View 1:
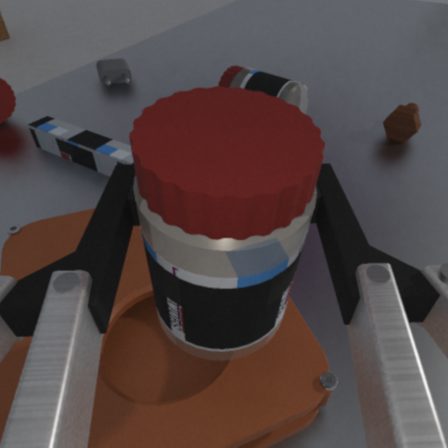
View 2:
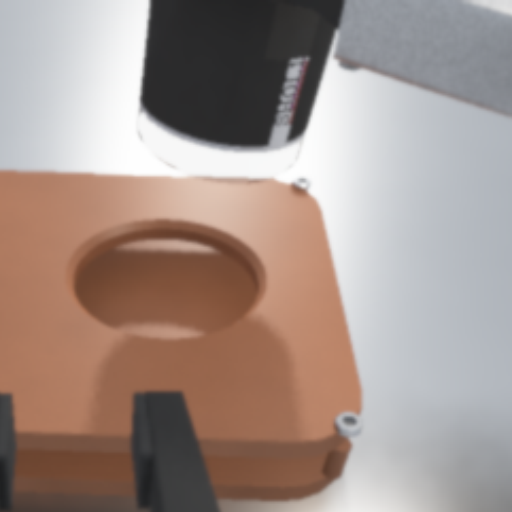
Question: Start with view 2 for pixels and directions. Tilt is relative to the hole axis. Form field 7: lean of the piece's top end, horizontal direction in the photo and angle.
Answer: Right, 6°
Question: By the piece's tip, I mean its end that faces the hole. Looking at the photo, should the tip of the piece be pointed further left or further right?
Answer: It should be pointed further right.
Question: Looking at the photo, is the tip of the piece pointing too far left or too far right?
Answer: It's pointing too far left.
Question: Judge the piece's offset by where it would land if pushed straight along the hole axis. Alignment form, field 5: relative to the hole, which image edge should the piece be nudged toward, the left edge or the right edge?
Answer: Left edge
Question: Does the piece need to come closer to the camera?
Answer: Yes.
